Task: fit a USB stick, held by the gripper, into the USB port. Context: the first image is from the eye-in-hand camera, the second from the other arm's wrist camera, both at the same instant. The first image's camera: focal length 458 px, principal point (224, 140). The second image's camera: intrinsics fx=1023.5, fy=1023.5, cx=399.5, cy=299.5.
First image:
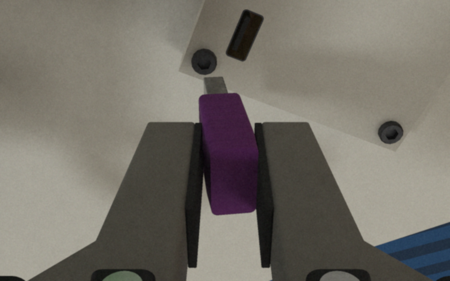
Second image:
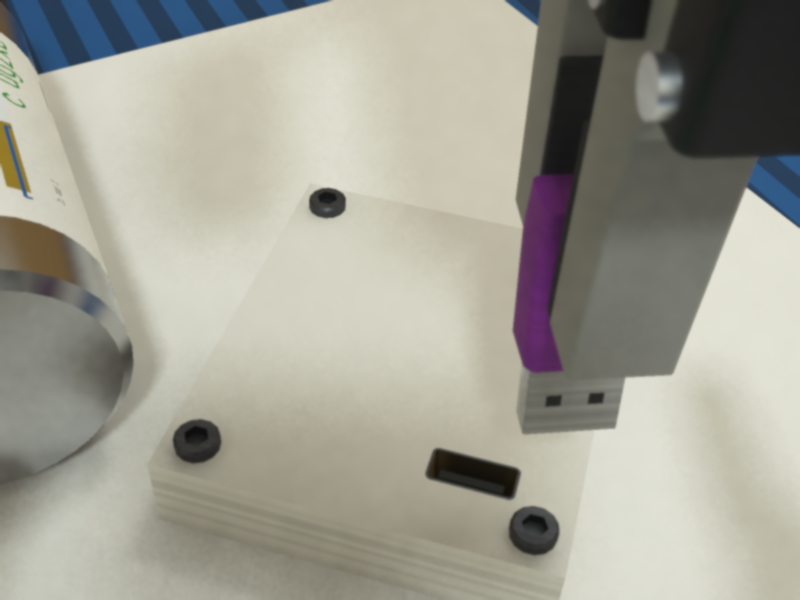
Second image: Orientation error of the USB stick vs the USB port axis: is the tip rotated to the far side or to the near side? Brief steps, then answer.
If it were straight, the USB stick would be seen about 40° from end-on
It's seen about 47° from end-on
Its rear end leans 47 - 40 = 7° to the far side, so its tip points to the near side
Answer: Near side
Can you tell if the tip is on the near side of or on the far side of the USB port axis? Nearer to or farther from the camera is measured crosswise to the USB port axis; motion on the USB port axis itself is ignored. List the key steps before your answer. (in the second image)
The second image: tip at (565, 420), USB port at (473, 473)
The first image: tip at (213, 100), USB port at (244, 36)
Let g be the gap along the axis, d the offset away from the second image's camera, and s the offset to the right in the second image
s ≈ 10.9 mm
In the second image it looks 8.4 mm out along the axis: 0.59 g + 0.8 d - 0.05 s = 8.4
In the first image it looks -9.0 mm across the axis (right is positive): 0.89 d - 0.45 s = -9.0
Solving: g = 21.4 mm, d = -4.6 mm
Answer: Near side
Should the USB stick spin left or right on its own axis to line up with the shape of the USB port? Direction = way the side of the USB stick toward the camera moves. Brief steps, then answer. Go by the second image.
Across its tip, its midline runs from (518, 423) to (611, 417)
Matched to the USB port, that would run from (518, 411) to (612, 430)
So it's rolled about 22° right
Answer: Left
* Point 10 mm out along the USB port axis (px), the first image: (245, 48)
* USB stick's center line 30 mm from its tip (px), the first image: (231, 170)
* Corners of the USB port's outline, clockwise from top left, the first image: (244, 9), (263, 17), (244, 60), (226, 54)
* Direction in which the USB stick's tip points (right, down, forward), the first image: [-0.13, -0.49, 0.87]
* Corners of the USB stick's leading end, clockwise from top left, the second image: (515, 411), (607, 405), (616, 430), (522, 436)
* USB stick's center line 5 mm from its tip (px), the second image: (569, 391)
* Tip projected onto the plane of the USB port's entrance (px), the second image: (543, 514)
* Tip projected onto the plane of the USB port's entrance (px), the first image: (215, 67)
